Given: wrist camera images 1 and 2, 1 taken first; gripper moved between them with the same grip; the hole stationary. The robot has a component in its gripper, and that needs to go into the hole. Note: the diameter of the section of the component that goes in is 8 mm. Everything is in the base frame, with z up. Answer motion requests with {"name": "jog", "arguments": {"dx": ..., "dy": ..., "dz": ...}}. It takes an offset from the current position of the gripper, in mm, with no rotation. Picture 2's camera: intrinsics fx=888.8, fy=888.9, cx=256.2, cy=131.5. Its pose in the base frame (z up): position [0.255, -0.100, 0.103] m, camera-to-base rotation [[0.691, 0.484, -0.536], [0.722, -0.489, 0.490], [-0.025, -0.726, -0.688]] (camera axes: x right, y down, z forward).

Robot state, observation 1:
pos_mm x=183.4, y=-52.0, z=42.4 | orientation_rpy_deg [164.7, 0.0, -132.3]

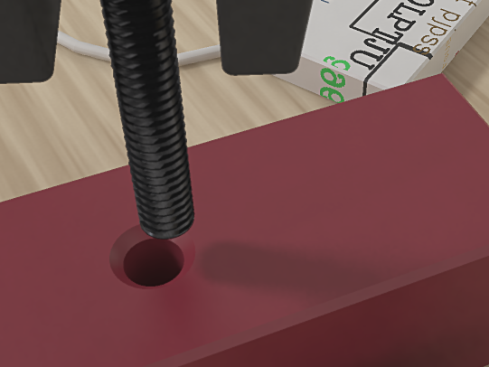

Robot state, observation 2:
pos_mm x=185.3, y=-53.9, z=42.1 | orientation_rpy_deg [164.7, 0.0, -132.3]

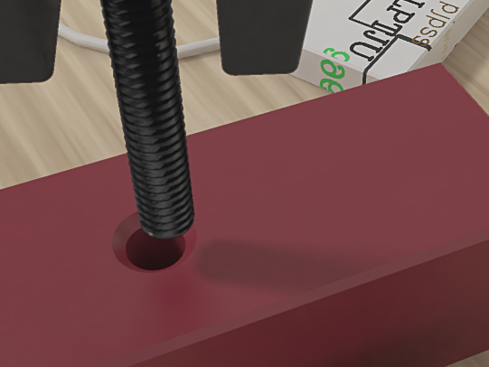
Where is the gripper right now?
x=185.3, y=-53.9, z=42.1
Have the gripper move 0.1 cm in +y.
{"name": "jog", "arguments": {"dx": 0.0, "dy": 1.0, "dz": 0.0}}
